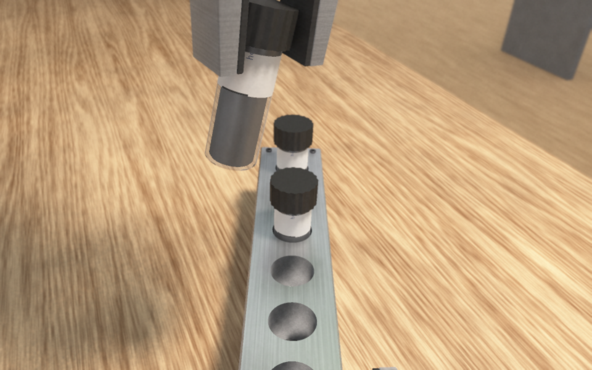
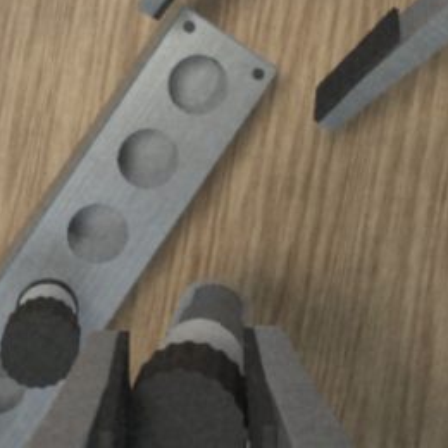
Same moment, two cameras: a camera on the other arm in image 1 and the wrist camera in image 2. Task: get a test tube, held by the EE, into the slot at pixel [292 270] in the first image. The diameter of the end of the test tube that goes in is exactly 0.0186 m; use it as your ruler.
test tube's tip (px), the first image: (230, 159)
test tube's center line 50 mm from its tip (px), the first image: (259, 16)
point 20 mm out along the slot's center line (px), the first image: (293, 237)
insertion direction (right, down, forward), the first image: [-0.04, 0.83, 0.56]
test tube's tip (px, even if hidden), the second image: (215, 312)
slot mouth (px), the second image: (97, 233)
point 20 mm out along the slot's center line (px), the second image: (97, 253)
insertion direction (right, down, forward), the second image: [-0.13, -0.05, 0.99]
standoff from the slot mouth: 69.5 mm
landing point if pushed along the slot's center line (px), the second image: (186, 229)
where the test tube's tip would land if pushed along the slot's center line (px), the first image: (236, 296)
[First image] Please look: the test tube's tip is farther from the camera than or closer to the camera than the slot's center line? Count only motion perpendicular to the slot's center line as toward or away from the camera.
closer
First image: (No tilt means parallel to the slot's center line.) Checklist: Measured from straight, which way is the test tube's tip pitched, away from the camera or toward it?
The tip is pitched 7° toward the camera.
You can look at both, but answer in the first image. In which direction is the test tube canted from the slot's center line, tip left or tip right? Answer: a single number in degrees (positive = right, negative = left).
-12
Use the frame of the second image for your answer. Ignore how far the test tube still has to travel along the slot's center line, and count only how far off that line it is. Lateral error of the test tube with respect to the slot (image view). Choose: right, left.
Right
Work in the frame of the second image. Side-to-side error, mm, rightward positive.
29.3 mm
